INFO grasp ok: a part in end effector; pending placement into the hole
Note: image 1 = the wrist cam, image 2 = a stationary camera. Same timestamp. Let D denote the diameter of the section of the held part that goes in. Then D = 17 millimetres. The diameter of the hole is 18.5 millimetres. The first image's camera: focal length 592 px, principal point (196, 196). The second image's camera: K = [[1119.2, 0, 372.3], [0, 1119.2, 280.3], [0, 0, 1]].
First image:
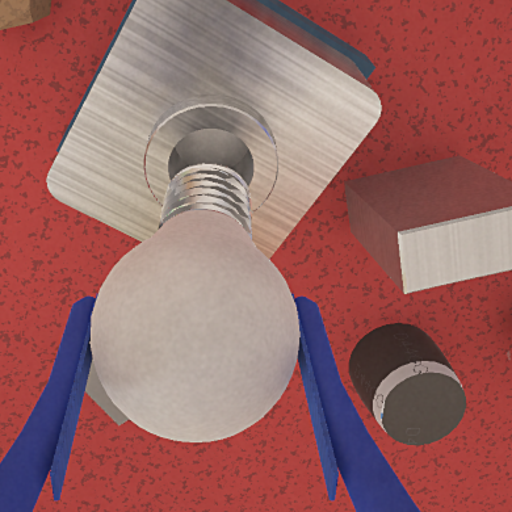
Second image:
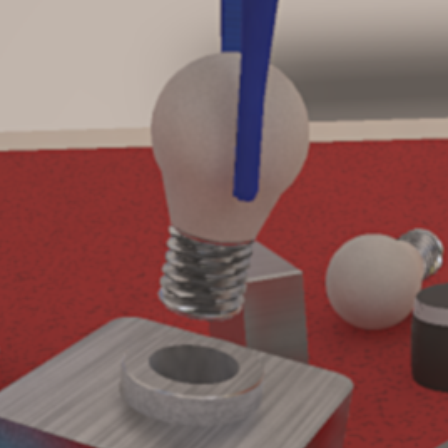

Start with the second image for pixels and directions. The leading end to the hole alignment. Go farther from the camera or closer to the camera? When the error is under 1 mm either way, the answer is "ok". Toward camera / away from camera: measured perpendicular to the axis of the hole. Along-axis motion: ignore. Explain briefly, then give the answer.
The second image: leading end at (200, 303), hole at (194, 364)
The first image: leading end at (208, 198), hole at (210, 168)
Let g be the gap along the axis, d the offset away from the second image's camera, and s the offset to the right in the second image
s ≈ -0.1 mm
In the second image it looks 12.1 mm out along the axis: 0.9 g + 0.43 d = 12.1
In the first image it looks -0.3 mm across the axis (right is positive): 0.99 d - 0.1 s = -0.3
Solving: g = 13.6 mm, d = -0.3 mm
Answer: ok
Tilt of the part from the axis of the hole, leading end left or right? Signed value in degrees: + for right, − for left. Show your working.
Leading end at (200, 303)
30 mm back along its center line: (225, 161)
If it were straight, that would be at (216, 158)
The difference has a component of 9.8 px right
At about 5.33 px/mm, that's 9.8 / 5.33 = 1.8 mm
Its rear end leans asin(1.8 / 30) = 3° that way, so its leading end points left
Answer: -3
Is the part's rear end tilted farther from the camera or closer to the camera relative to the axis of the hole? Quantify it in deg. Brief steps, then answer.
If it were straight, the part would be seen about 67° from end-on
It's seen about 66° from end-on
Its rear end leans 67 - 66 = 1° closer to the camera, so its leading end points farther from the camera
Answer: 1° closer
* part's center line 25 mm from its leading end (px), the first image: (199, 282)
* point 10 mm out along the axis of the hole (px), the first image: (210, 190)
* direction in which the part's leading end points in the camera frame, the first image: [0.07, -0.53, 0.85]
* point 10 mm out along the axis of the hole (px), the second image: (199, 319)
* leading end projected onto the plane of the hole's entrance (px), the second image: (193, 364)
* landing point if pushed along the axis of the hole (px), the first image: (209, 167)
